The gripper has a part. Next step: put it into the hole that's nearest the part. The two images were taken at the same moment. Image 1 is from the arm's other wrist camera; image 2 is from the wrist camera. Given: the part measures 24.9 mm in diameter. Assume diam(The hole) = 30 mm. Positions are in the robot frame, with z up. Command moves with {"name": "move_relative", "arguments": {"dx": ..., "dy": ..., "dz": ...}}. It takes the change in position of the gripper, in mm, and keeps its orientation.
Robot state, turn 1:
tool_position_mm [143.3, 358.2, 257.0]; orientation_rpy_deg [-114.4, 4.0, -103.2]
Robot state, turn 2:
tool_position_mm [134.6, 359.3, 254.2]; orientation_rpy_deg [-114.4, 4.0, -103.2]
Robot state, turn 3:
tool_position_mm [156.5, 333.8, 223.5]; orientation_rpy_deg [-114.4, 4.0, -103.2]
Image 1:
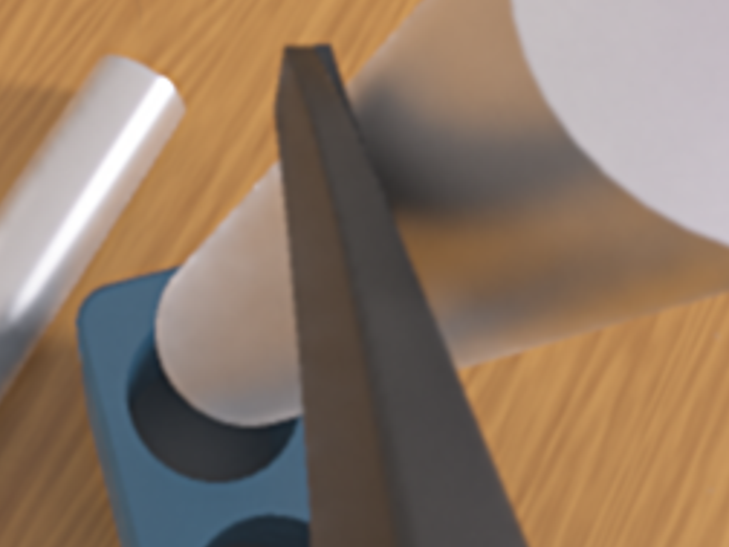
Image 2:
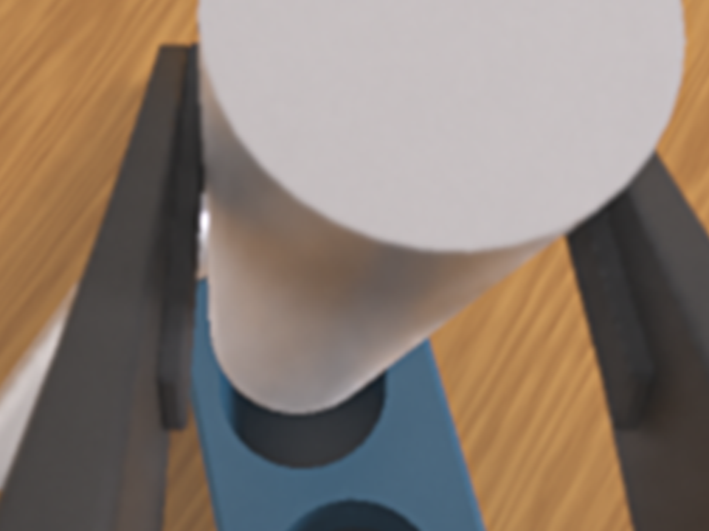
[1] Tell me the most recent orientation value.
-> [-114.4, 4.0, -103.2]

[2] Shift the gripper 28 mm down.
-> {"name": "move_relative", "arguments": {"dx": 0.0, "dy": 0.0, "dz": -28.0}}
